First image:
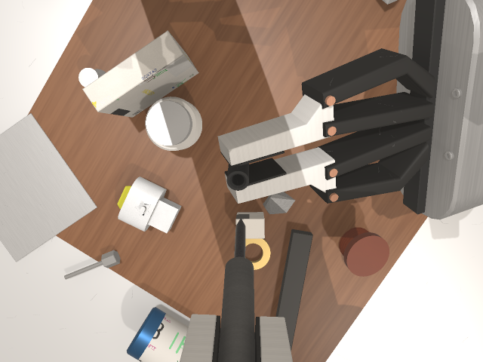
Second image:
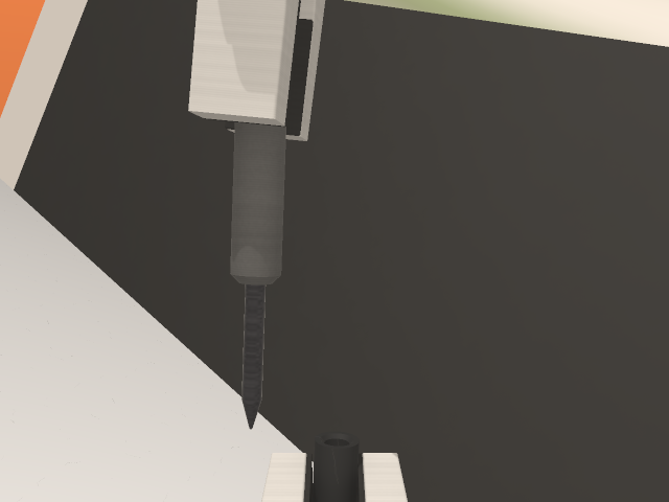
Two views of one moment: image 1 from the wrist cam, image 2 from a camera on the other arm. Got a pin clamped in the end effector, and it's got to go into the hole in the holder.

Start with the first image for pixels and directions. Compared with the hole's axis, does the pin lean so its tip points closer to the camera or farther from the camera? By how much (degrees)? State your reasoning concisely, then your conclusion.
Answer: Tip at (240, 218)
50 mm back along its center line: (238, 293)
If it were straight, that would be at (238, 292)
The difference has a component of 0.4 px farther from the camera
At about 2.02 px/mm, that's 0.4 / 2.02 = 0.2 mm
Its rear end leans asin(0.2 / 50) = 0° that way
So: 0°

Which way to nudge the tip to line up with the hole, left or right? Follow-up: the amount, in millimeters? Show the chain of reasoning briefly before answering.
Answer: Tip at (240, 218), hole at (238, 180)
Gap along the axis ≈ 1.1 mm
Pushed straight in, it lands at (241, 217)
Its miss has a component of 4.5 px right
Scale that way ≈ 2.12 px/mm
Offset = 4.5 / 2.12 = 2.1 mm
So: 2.1 mm left

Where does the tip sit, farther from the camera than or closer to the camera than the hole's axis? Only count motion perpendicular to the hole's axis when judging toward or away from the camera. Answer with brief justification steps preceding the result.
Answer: The first image: tip at (240, 218), hole at (238, 180)
The second image: tip at (250, 428), hole at (337, 439)
Let g be the gap along the axis, d the offset away from the first image's camera, and s the offset to the right in the first image
s ≈ 2.1 mm
In the first image it looks 18.1 mm out along the axis: 0.47 g + 0.88 d - 0.01 s = 18.1
In the second image it looks 1.4 mm out along the axis: 0.93 g + 0.06 d - 0.35 s = 1.4
Solving: g = 1.0 mm, d = 20.1 mm
So: Farther
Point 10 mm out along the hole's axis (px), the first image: (237, 191)
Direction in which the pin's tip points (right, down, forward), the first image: [0.02, -0.47, 0.88]
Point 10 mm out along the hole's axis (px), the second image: (339, 396)
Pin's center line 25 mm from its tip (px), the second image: (254, 321)
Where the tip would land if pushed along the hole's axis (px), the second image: (250, 433)

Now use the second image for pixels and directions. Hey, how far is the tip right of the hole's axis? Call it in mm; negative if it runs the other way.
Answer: -19.9

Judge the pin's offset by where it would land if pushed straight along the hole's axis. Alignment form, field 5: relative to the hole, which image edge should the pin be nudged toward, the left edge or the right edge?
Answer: Right edge
